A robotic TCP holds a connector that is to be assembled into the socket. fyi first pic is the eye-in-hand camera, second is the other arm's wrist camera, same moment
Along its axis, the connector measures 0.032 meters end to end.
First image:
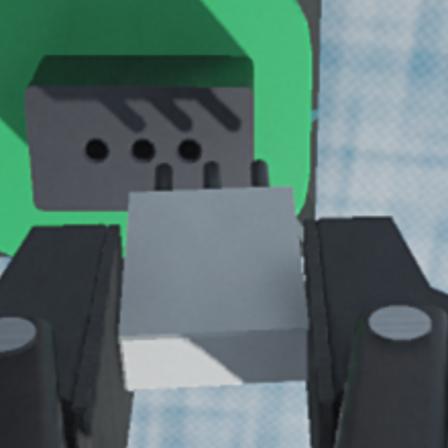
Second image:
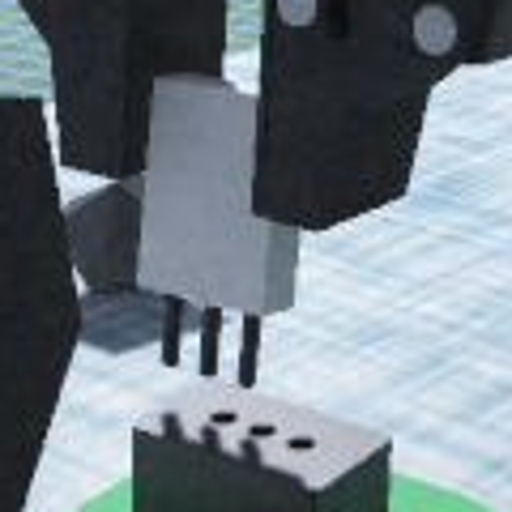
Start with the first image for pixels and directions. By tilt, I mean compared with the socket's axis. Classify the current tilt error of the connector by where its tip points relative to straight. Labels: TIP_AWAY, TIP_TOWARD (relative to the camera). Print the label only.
TIP_TOWARD
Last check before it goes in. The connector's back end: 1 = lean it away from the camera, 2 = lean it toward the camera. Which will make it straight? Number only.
2
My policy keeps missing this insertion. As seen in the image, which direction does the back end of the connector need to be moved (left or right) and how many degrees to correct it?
Left, 3 degrees
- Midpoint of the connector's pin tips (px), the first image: (211, 168)
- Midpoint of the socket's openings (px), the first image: (142, 150)
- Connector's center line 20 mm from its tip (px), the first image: (214, 280)
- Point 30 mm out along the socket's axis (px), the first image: (116, 272)
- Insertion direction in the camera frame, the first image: [-0.03, -0.45, 0.89]
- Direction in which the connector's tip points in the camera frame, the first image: [-0.06, -0.60, 0.80]
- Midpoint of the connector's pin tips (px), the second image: (207, 374)
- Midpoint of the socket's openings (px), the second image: (262, 430)
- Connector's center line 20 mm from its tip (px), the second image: (224, 193)
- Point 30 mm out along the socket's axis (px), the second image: (267, 165)
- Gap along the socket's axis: 4.3 mm
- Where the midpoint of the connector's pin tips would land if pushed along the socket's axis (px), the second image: (207, 409)
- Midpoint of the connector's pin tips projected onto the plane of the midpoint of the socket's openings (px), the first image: (212, 154)
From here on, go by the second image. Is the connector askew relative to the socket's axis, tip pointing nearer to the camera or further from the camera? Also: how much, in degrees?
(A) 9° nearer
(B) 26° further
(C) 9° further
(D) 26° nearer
A
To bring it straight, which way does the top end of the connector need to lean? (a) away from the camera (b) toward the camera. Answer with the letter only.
b
